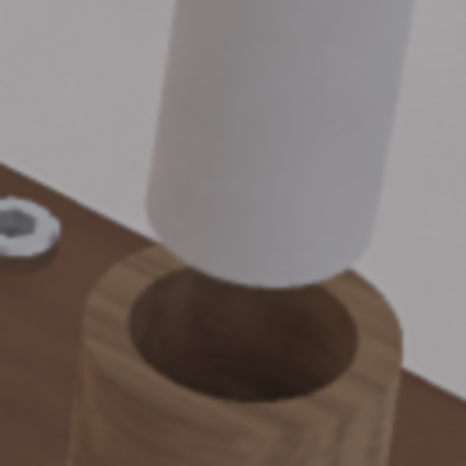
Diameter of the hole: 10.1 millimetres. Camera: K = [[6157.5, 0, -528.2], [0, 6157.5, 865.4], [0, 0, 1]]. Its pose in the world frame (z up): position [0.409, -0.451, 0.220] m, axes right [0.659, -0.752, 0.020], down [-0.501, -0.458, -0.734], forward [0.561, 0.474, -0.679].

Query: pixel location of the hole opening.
(243, 331)
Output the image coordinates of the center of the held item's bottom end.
(260, 213)
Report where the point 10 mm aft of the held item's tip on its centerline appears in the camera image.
(290, 26)
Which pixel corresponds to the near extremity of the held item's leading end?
(250, 284)
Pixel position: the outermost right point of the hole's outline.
(358, 345)
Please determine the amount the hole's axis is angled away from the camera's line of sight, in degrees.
52.7
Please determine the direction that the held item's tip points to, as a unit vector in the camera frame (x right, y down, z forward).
[-0.04, 0.70, 0.71]
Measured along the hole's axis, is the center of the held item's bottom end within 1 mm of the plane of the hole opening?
No
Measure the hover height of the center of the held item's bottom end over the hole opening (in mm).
6.5
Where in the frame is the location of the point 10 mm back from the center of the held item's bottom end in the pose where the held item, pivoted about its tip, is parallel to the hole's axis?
(285, 20)
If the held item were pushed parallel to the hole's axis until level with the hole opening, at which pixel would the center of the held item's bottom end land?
(244, 332)
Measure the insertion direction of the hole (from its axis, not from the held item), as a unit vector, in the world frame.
[0.00, 0.00, -1.00]
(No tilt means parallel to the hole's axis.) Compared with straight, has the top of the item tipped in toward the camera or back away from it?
It has tipped 2.2 degrees in toward the camera.
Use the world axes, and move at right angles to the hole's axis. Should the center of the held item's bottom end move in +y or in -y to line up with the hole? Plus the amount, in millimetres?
0.1 mm +y
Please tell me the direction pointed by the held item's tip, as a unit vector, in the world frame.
[0.02, 0.04, -1.00]
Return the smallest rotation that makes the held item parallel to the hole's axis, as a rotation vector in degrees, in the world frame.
[-2, 1, 0]
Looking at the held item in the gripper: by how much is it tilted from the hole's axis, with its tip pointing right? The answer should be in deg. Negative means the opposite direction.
-1.5
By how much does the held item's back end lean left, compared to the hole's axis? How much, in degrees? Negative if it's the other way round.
-1.5
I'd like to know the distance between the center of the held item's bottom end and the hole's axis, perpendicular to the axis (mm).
0.1
